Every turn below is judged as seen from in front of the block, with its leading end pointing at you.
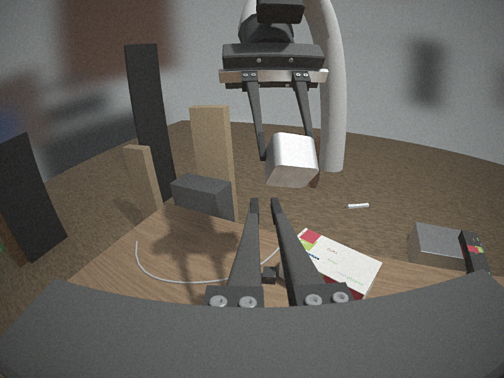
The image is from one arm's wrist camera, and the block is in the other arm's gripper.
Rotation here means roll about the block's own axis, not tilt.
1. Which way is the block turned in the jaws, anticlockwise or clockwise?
Clockwise
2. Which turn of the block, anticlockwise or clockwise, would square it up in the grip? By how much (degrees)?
Anticlockwise, 11.6°
